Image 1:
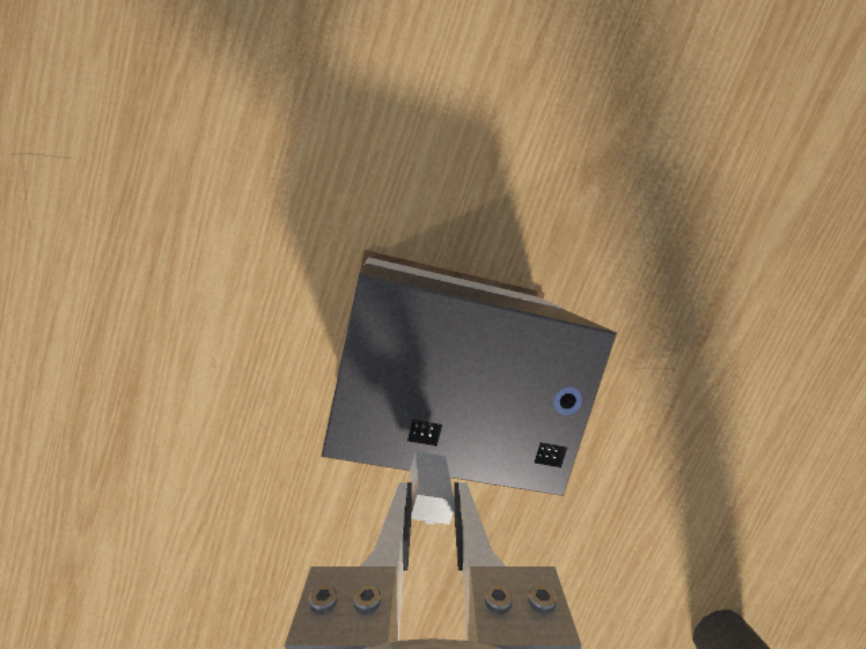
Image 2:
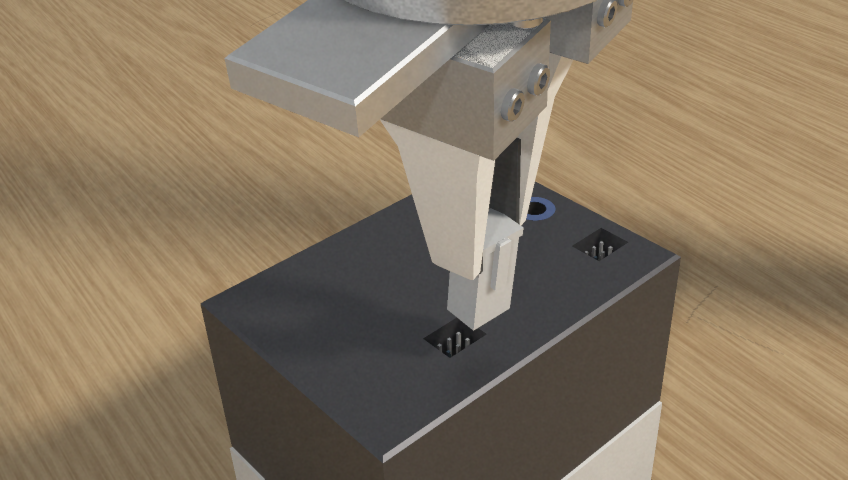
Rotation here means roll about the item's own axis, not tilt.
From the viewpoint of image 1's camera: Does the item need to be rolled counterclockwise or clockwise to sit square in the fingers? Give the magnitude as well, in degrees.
15° counterclockwise
